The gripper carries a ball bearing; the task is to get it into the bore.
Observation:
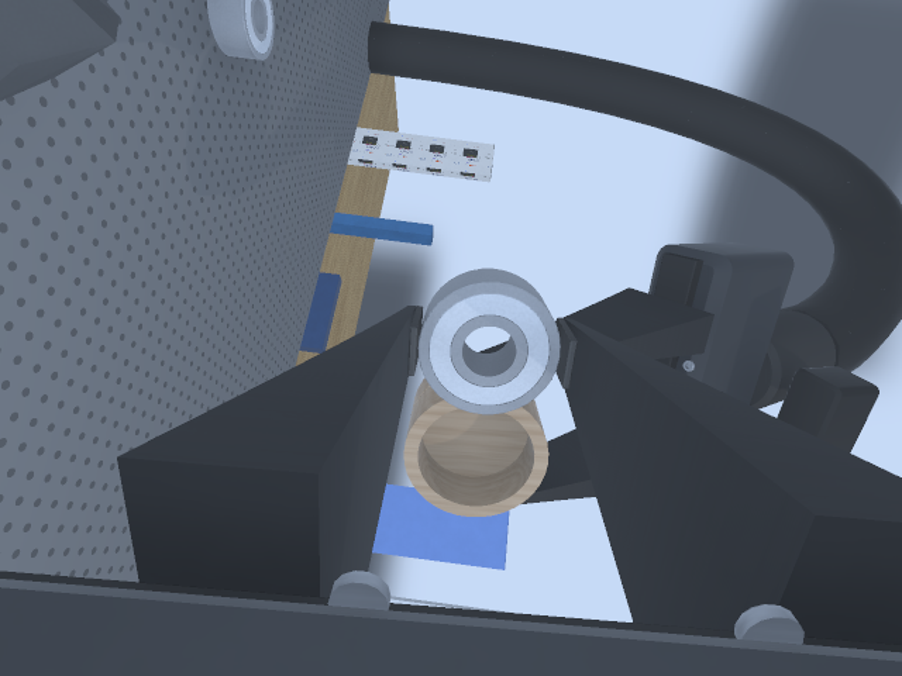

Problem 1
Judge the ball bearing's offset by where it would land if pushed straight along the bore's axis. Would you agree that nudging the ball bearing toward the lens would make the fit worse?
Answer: Yes

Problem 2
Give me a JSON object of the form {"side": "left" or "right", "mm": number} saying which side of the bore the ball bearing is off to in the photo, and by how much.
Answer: {"side": "right", "mm": 6.3}

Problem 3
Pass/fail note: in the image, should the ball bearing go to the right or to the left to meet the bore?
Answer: To the left

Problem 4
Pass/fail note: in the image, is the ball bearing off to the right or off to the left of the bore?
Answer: Off to the right
